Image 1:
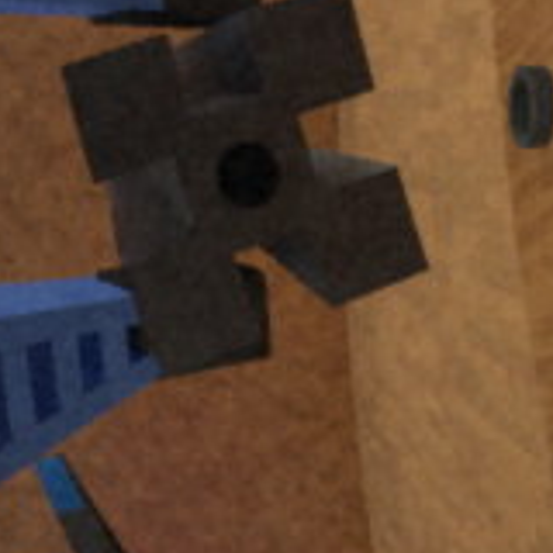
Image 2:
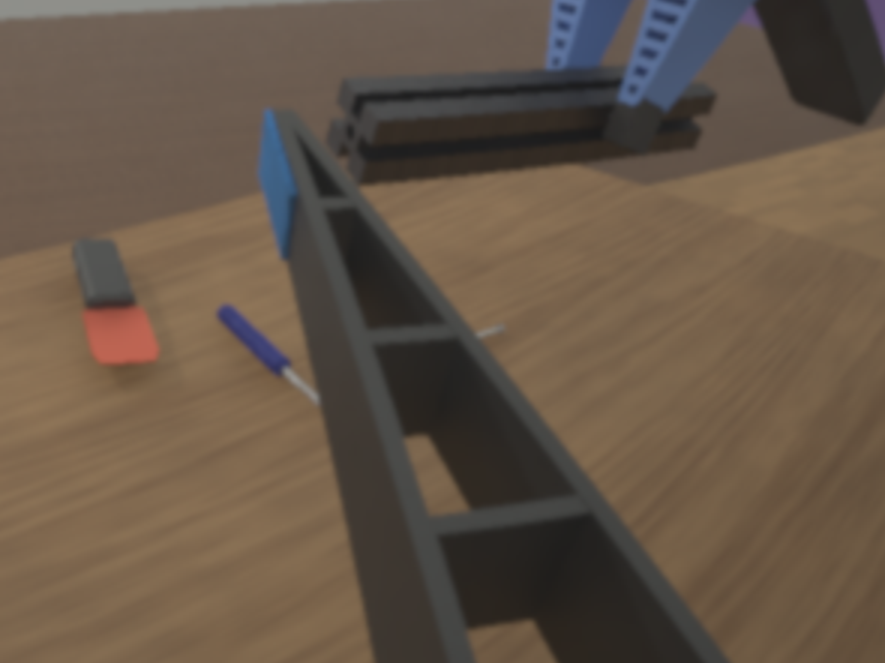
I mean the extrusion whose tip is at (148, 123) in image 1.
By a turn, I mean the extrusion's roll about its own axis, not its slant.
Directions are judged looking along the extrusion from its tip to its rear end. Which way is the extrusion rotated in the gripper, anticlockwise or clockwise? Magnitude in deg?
17° clockwise
